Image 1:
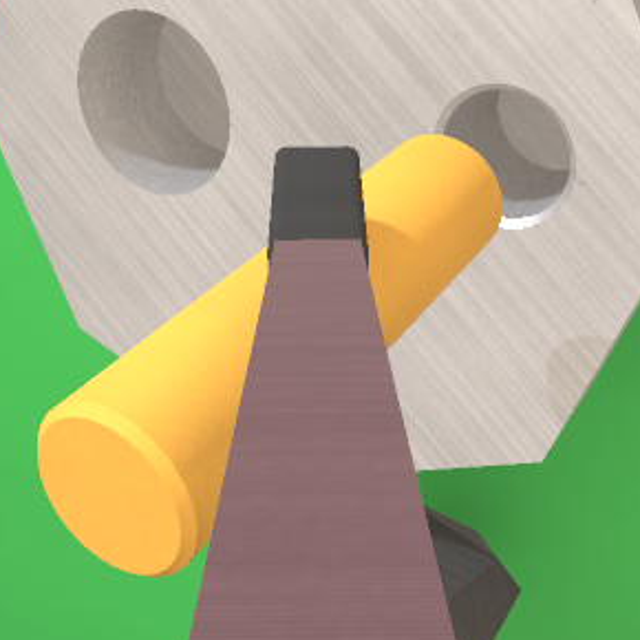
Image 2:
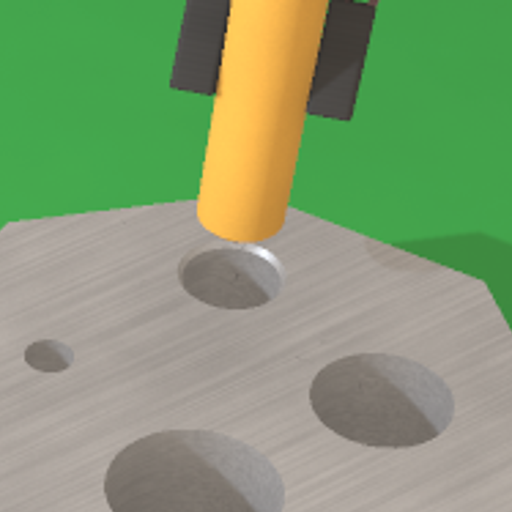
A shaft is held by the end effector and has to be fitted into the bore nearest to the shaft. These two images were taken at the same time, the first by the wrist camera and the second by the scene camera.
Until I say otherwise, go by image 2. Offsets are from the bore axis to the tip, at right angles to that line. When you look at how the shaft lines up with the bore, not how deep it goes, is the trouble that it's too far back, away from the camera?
No
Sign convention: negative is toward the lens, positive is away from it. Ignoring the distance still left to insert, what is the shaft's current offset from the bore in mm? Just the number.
-2.2
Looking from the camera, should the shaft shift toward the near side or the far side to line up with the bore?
Far side
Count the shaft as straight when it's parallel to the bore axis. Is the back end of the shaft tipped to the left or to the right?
right
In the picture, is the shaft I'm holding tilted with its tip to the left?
Yes
